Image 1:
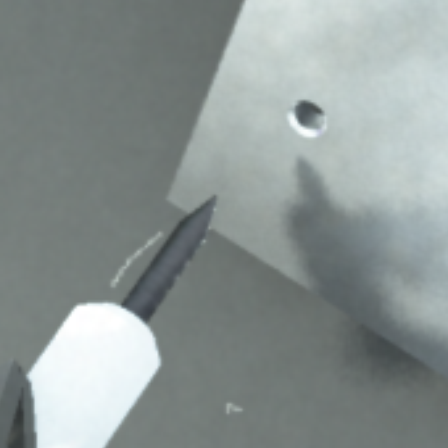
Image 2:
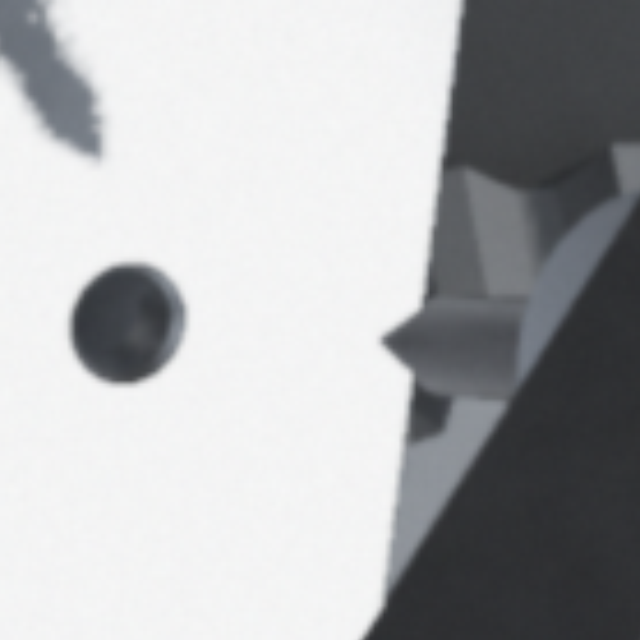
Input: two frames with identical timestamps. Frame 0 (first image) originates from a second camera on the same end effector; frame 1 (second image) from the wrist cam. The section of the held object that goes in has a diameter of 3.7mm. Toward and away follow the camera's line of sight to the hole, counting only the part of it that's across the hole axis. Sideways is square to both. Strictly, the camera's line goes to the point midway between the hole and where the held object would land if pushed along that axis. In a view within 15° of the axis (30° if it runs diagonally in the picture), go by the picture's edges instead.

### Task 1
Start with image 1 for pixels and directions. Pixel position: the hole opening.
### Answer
[307, 118]
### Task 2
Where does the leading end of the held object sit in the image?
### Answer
[216, 196]
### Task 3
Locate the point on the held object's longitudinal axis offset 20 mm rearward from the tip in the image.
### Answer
[126, 325]
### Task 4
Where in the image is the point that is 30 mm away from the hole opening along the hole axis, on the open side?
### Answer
[183, 280]
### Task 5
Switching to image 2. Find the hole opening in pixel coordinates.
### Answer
[128, 323]
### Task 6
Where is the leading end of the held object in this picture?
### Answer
[383, 340]
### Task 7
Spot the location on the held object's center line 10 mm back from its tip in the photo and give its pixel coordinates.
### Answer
[507, 349]
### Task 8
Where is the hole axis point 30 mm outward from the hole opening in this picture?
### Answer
[472, 509]
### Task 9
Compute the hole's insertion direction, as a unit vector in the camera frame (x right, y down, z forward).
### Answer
[-0.53, -0.26, 0.81]
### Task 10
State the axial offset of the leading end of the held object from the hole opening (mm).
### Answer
15
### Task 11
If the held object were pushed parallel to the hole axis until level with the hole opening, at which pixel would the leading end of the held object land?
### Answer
[215, 258]
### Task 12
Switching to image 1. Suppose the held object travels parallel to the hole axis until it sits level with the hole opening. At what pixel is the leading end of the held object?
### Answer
[276, 119]
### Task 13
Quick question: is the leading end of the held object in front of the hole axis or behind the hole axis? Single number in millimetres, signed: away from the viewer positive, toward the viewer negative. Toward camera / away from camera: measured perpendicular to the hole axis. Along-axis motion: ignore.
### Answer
3
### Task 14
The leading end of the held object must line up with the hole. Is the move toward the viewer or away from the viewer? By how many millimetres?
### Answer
3 mm toward
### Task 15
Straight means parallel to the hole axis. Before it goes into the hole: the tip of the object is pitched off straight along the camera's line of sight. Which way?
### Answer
Toward the lens
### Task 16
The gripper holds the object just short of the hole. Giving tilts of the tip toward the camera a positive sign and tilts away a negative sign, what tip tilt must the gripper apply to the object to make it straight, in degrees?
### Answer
-10°
